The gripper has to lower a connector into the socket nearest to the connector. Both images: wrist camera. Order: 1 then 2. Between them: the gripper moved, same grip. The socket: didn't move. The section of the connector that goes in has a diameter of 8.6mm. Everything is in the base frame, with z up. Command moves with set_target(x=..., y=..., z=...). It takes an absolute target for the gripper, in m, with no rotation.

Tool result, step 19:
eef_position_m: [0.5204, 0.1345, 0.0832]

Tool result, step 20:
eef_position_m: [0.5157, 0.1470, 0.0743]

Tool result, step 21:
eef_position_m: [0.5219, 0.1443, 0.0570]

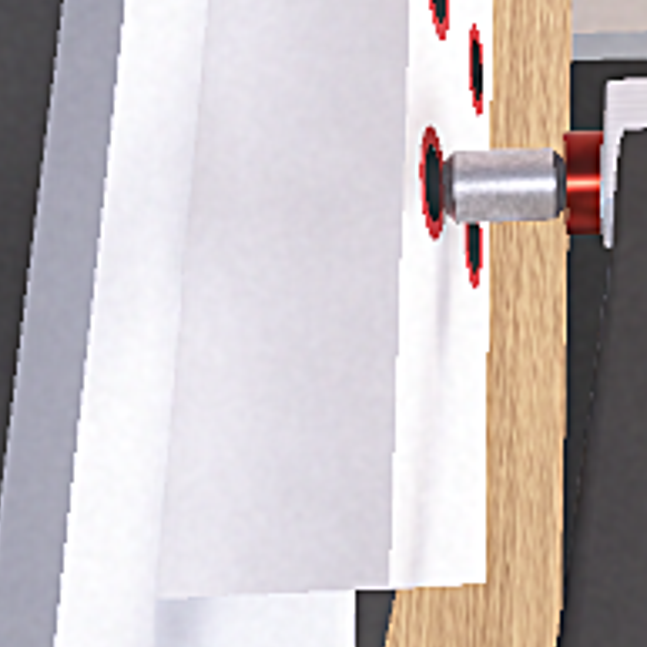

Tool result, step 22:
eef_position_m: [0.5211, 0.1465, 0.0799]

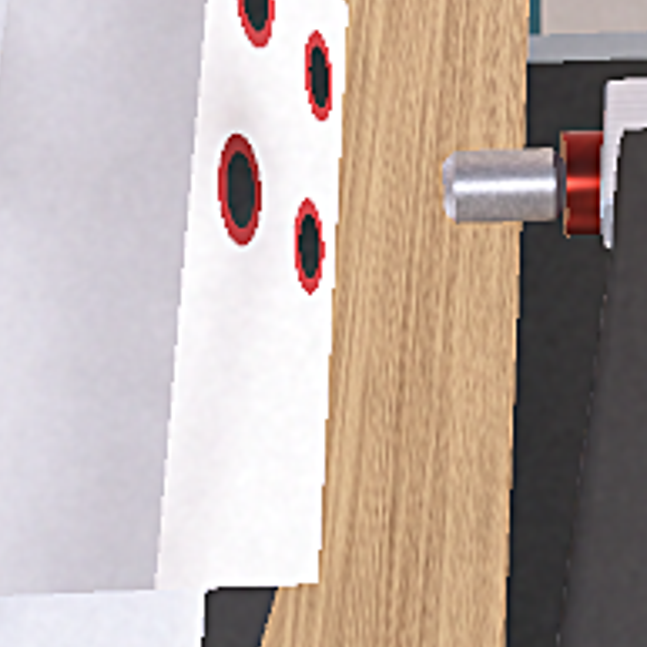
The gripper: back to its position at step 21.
set_target(x=0.5219, y=0.1443, z=0.0570)
